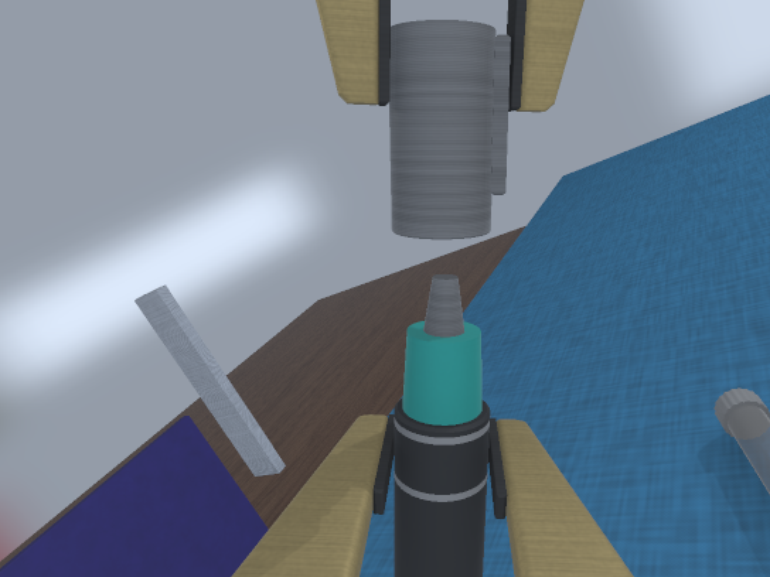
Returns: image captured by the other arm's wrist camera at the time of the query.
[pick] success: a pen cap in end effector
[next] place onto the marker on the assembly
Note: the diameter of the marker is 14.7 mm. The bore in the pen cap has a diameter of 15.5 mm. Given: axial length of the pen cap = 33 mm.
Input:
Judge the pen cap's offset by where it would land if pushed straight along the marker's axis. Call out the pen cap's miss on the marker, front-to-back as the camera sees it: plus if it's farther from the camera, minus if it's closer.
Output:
+3.9 mm
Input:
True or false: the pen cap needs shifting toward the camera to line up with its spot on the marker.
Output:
True
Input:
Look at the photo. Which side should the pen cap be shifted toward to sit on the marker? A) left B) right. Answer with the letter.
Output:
B
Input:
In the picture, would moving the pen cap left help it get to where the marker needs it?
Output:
No
